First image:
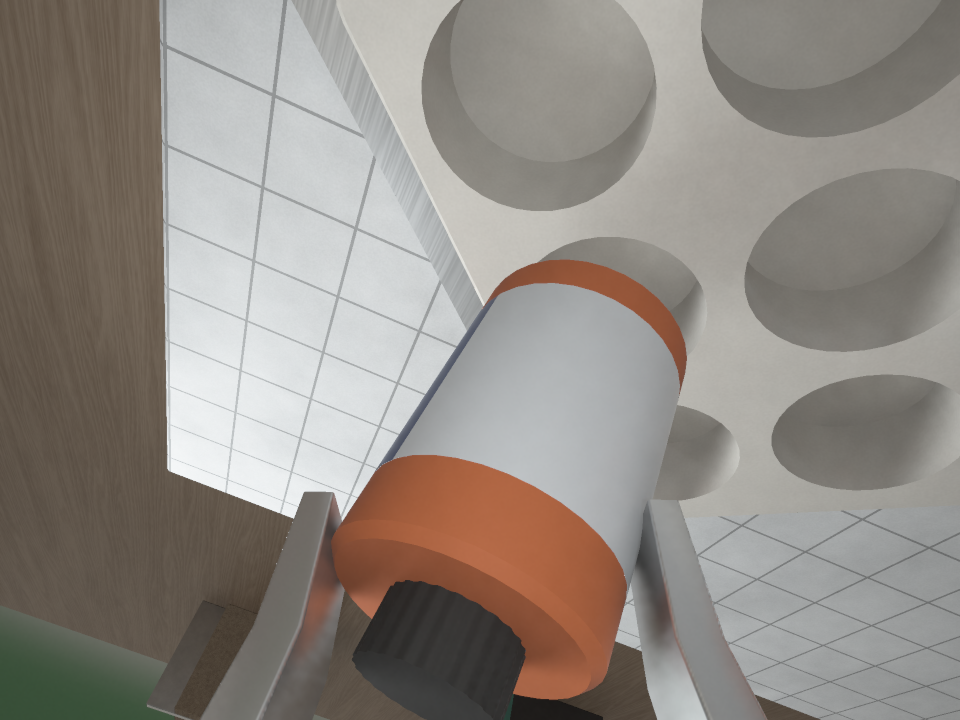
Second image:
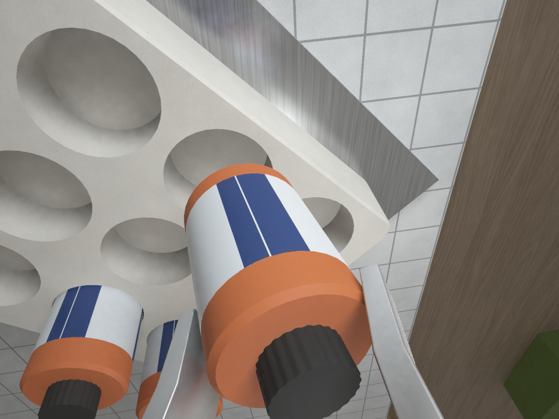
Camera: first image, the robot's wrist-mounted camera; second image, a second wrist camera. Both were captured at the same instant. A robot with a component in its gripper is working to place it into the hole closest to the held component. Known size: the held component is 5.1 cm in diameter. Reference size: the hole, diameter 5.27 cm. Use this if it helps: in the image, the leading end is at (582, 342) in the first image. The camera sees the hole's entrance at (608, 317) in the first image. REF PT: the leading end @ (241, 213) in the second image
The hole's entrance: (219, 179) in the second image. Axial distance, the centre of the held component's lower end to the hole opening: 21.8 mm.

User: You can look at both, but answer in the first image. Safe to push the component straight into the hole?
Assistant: No. Swing the component's back end 11.1 deg right, pivoting on its leading end. Move the component 6.0 mm right and 8.7 mm away from the camera. Then guide it straight in.
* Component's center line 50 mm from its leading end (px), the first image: (510, 502)
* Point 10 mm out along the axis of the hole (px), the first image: (605, 340)
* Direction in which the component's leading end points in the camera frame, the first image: [0.39, -0.65, 0.66]
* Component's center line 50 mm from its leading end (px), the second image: (273, 291)
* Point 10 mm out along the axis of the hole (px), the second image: (219, 190)
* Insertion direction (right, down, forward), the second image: [-0.13, -0.62, 0.78]
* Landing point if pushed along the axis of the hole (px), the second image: (239, 186)
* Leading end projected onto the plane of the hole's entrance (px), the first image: (589, 290)
